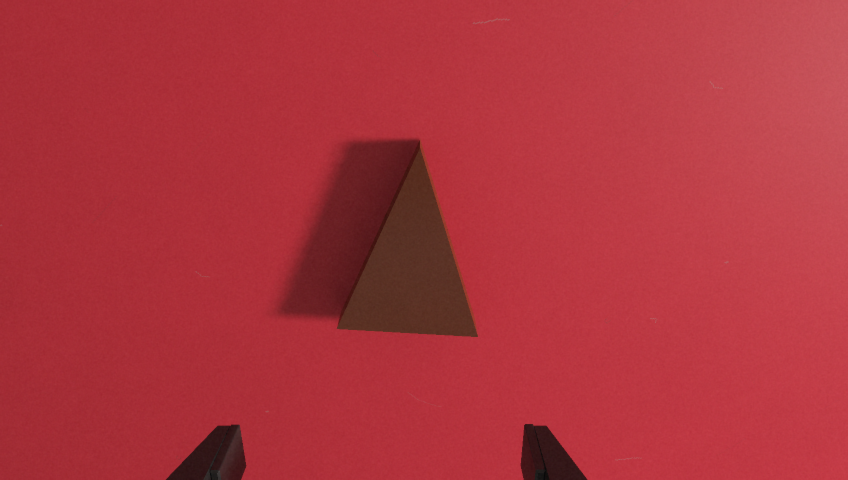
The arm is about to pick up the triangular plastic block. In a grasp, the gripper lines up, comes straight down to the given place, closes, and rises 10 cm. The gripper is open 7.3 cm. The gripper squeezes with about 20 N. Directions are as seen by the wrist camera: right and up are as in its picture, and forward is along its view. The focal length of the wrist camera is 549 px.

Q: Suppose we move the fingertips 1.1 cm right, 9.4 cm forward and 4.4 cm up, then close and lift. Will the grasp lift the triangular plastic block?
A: Yes
